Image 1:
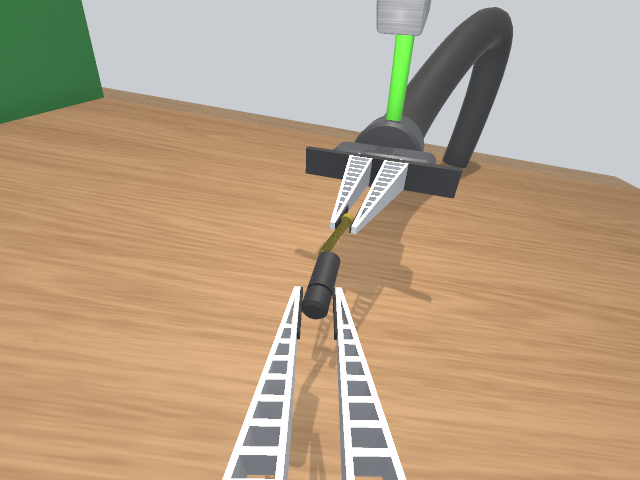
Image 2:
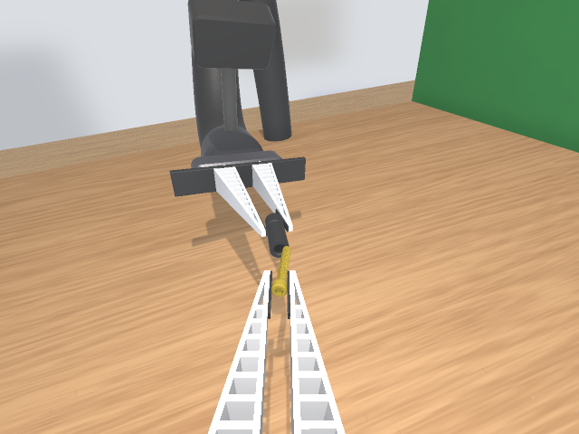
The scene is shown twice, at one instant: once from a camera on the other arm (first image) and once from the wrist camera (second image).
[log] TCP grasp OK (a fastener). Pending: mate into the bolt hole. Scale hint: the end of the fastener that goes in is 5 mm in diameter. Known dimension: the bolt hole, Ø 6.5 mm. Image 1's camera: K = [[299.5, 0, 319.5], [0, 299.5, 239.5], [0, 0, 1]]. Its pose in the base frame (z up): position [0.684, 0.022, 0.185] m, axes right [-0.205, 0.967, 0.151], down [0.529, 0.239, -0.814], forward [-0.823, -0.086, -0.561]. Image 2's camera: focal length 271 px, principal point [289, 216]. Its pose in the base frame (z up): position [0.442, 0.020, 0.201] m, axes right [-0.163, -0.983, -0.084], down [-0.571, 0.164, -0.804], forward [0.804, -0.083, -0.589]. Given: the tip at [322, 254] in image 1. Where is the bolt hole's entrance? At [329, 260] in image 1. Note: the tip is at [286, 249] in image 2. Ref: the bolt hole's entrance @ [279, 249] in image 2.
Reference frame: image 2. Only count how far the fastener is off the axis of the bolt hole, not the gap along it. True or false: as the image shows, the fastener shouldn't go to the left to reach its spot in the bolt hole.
False
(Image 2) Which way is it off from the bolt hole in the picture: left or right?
Right
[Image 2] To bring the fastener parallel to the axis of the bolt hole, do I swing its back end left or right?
right
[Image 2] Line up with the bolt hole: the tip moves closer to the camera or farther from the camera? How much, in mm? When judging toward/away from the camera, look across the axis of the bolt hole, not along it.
0.7 mm farther
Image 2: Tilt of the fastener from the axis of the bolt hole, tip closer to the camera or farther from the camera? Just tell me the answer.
farther
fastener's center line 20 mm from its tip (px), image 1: [338, 232]
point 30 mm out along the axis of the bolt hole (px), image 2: [287, 286]
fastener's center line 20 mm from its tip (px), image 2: [282, 270]
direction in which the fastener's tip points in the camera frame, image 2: [0.10, -0.45, 0.89]
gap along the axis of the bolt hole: 2.0 mm
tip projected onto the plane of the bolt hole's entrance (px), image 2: [286, 247]
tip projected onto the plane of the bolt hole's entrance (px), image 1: [321, 256]
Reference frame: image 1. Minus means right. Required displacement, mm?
-4.2 mm
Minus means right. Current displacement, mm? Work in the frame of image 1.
4.2 mm
